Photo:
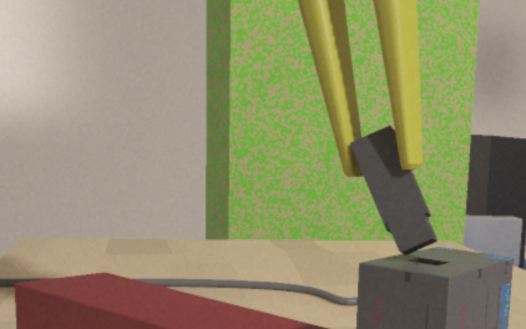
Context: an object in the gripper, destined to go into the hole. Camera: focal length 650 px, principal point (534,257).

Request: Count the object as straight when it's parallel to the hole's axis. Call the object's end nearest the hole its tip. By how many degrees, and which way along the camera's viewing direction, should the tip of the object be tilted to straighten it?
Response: 21.4° away from the camera

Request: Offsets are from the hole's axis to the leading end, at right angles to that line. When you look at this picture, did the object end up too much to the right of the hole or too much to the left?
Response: left

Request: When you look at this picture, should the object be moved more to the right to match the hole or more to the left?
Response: right

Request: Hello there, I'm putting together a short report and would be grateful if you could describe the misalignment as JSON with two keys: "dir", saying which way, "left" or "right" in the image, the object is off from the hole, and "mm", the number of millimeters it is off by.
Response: {"dir": "left", "mm": 3.8}

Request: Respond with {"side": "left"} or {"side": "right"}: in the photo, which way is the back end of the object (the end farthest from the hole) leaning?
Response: {"side": "left"}

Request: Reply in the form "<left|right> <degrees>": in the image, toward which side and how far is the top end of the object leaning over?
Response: left 25.4

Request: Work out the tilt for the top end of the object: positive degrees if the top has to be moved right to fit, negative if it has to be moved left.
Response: +25.4°
